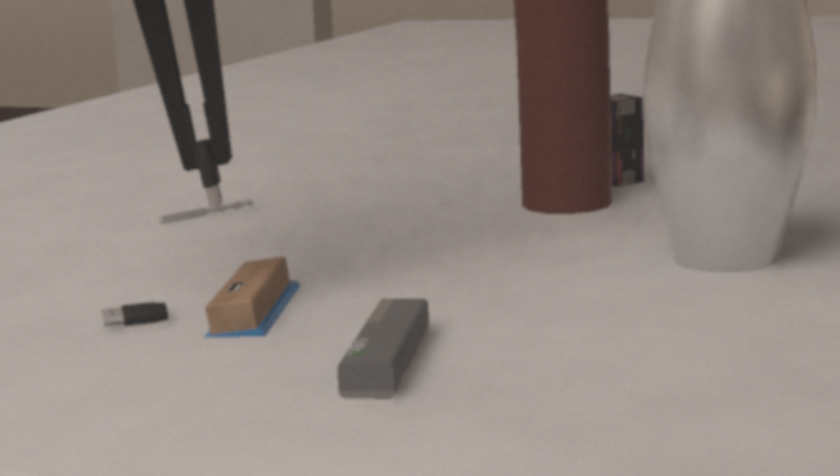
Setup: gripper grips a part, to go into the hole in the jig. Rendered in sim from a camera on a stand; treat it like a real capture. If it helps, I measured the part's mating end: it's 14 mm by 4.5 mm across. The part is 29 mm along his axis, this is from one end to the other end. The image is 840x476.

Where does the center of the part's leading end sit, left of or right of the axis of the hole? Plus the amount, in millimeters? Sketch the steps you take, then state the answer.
Tip at [216, 204], hole at [236, 286]
Gap along the axis ≈ 35.5 mm
Pushed straight in, it lands at [232, 281]
Its miss has a component of 2.4 px left
Scale that way ≈ 2.25 px/mm
Offset = 2.4 / 2.25 = 1.1 mm
So: Left, 1.1 mm
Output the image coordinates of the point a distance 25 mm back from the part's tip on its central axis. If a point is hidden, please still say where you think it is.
[204, 149]
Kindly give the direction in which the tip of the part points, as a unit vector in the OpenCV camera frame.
[0.21, 0.95, 0.23]
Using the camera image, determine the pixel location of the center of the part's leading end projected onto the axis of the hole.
[220, 208]
